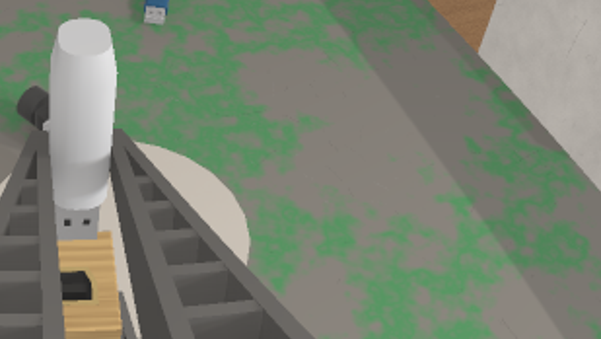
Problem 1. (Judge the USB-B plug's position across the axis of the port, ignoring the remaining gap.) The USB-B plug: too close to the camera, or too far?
Too far

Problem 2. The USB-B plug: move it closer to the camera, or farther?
Closer
